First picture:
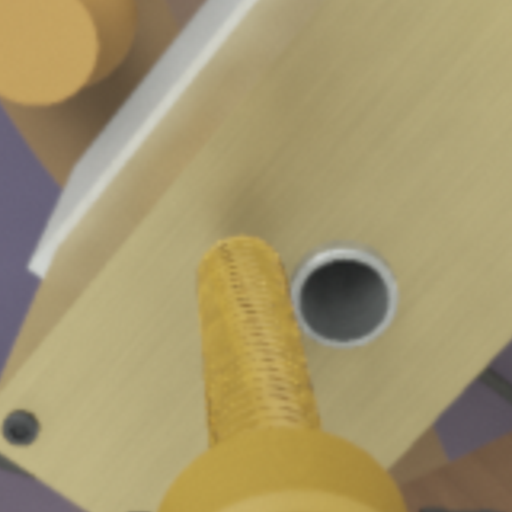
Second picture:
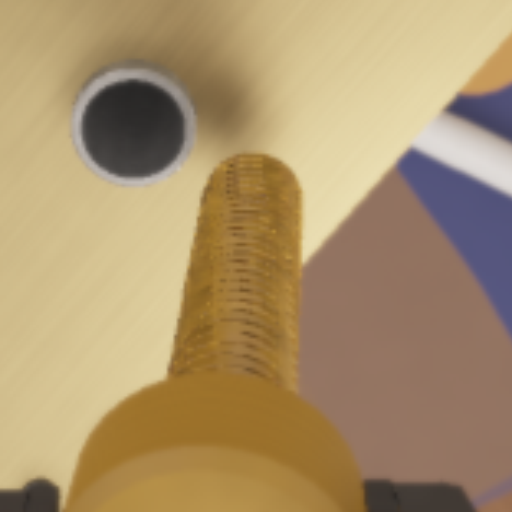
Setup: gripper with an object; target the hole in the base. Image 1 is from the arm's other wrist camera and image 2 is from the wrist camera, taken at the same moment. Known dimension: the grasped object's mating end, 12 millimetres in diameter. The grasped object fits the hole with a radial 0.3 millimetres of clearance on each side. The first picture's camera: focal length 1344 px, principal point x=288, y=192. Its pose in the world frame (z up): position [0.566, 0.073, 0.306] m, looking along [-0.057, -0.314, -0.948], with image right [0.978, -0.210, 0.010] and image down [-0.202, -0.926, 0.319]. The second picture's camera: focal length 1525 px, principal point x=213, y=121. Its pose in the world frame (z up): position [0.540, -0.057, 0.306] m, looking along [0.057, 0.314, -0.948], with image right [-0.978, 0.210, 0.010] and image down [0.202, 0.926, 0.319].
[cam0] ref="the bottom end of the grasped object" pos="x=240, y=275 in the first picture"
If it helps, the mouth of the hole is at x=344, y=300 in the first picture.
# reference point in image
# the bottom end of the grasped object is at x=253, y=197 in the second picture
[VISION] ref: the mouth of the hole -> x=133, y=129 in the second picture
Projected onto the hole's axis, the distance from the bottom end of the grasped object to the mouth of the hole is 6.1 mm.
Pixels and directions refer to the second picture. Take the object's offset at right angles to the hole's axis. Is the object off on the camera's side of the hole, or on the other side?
the other side
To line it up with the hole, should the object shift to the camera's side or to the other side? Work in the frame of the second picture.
the camera's side
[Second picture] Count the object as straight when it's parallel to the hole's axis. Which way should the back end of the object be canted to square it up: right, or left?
It should be canted right.
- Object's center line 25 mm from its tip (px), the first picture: x=253, y=355
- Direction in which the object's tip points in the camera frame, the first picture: [-0.09, -0.31, 0.95]
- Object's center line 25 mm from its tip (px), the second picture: x=242, y=289
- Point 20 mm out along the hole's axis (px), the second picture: x=125, y=190
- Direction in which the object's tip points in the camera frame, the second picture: [0.07, -0.33, 0.94]
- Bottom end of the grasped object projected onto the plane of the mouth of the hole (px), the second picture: x=251, y=178
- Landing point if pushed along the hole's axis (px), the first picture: x=242, y=258
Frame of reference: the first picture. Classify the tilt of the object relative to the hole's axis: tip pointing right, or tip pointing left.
Left
